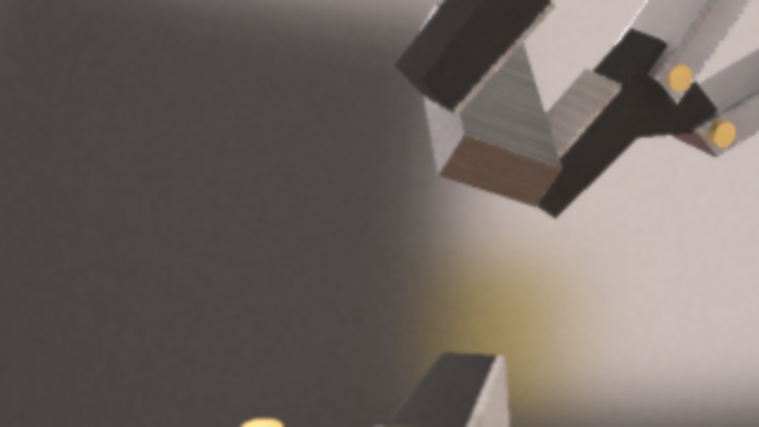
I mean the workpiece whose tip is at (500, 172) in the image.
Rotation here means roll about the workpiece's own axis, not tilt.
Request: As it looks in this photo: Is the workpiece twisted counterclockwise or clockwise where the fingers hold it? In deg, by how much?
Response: 25 deg counterclockwise

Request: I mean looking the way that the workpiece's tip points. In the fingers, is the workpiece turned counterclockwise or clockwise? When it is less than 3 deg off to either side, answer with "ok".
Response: clockwise

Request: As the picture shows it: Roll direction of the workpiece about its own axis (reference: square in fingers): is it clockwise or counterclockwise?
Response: counterclockwise
